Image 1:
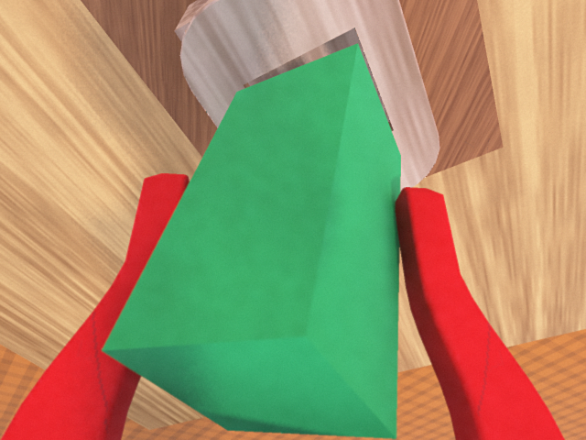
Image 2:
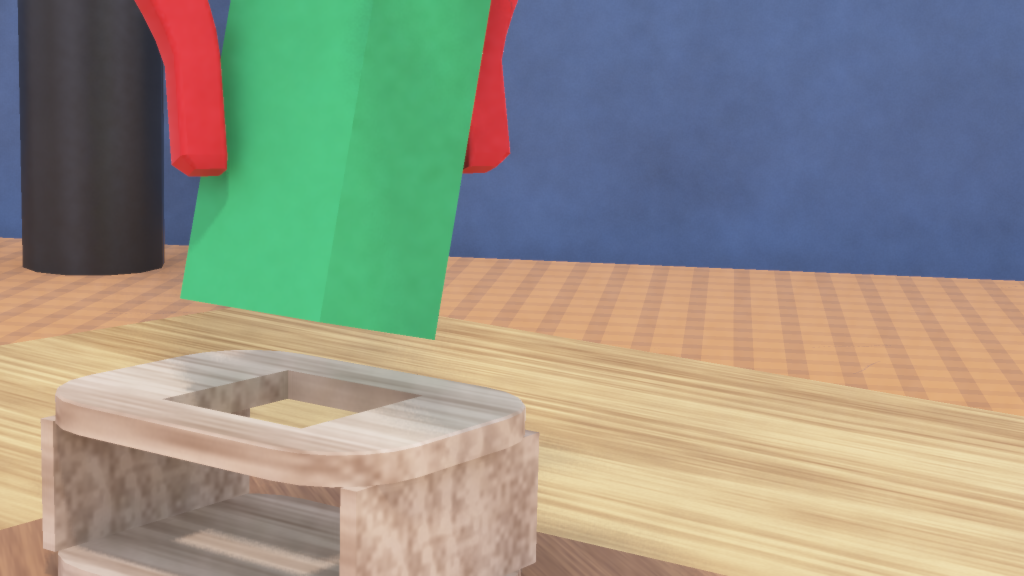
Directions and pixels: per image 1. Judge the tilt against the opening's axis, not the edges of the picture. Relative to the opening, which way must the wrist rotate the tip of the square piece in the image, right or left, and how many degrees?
Left, 13 degrees
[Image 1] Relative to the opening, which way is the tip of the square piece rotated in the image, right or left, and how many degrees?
Right, 13 degrees
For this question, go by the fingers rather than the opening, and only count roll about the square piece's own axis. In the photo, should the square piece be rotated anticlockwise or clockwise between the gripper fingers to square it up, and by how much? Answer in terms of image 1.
It should be rotated 32° clockwise between the fingers.
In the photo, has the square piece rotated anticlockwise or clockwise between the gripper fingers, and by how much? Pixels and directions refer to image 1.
It has rotated 32° anticlockwise between the fingers.
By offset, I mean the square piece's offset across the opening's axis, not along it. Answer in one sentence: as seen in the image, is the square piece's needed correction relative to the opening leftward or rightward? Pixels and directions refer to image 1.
Its needed correction is rightward.
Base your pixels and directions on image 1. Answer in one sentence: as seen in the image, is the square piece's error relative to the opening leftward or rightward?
Its error is leftward.
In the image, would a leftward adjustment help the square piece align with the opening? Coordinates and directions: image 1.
No
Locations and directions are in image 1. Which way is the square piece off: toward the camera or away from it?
Toward the camera, 3.0 mm.
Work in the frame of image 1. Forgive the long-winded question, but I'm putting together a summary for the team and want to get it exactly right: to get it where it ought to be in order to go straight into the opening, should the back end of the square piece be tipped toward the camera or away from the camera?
Toward
